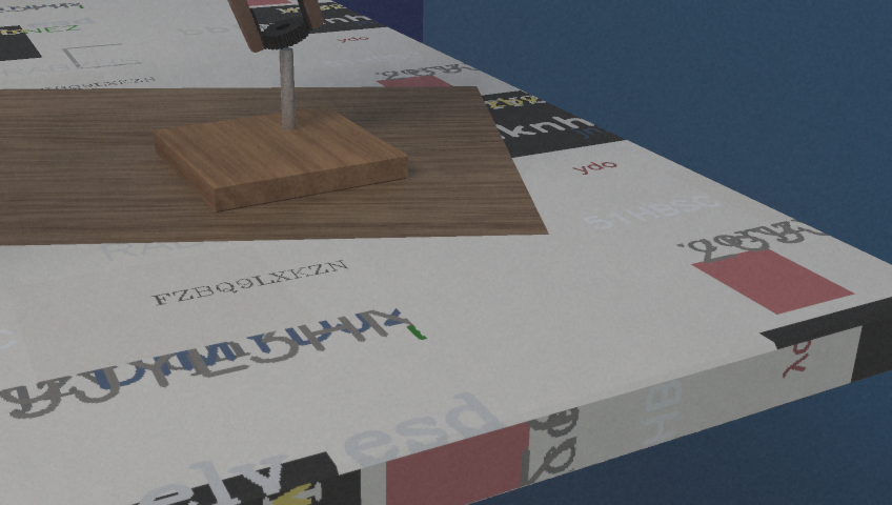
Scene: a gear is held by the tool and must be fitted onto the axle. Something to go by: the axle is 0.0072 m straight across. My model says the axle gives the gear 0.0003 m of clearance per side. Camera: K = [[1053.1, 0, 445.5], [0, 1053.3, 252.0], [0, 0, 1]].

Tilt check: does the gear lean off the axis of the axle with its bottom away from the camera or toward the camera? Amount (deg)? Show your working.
If it were straight, the gear would be seen about 77° from end-on
It's seen about 71° from end-on
Its top leans 77 - 71 = 6° toward the camera, so its bottom points away from the camera
Answer: Away, 6°

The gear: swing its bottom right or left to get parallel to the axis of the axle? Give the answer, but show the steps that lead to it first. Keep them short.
Bottom at (287, 39)
10 mm back along its center line: (281, 21)
If it were straight, that would be at (287, 20)
The difference has a component of 6.1 px left
At about 1.97 px/mm, that's 6.1 / 1.97 = 3.1 mm
Its top leans asin(3.1 / 10) = 18° that way, so its bottom points right
Answer: Left

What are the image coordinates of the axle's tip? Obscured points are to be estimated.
(286, 49)

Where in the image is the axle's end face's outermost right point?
(293, 48)

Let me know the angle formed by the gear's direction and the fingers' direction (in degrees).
6°

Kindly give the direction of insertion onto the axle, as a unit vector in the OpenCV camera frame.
[-0.02, 0.91, 0.41]

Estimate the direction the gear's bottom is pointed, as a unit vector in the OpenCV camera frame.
[0.27, 0.80, 0.53]

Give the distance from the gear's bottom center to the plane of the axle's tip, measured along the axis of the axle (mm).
5.2 mm

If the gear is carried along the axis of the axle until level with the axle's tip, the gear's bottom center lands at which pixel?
(288, 49)

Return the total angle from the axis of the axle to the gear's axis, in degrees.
19°
